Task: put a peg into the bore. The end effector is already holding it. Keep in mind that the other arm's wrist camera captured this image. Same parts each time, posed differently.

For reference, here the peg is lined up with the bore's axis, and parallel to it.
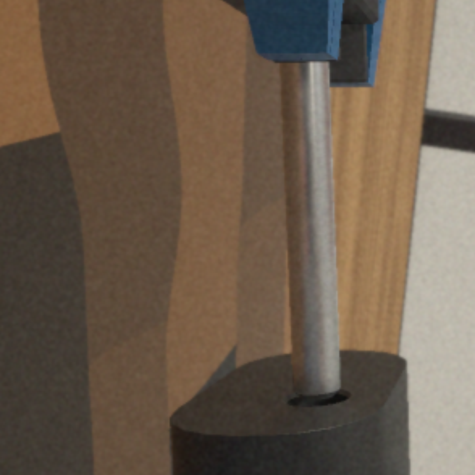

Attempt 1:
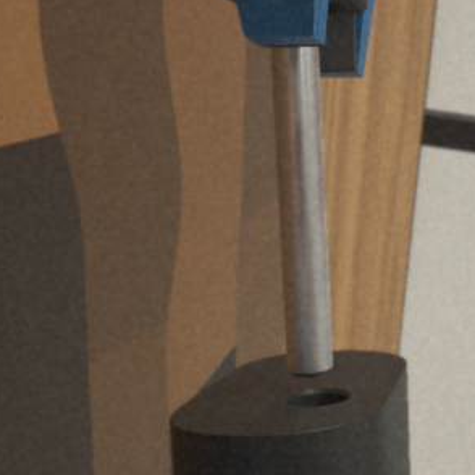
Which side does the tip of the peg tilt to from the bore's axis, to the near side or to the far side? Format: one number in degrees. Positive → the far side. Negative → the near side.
1
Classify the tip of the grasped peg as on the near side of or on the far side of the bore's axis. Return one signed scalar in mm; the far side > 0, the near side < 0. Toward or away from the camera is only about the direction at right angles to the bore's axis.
3.0
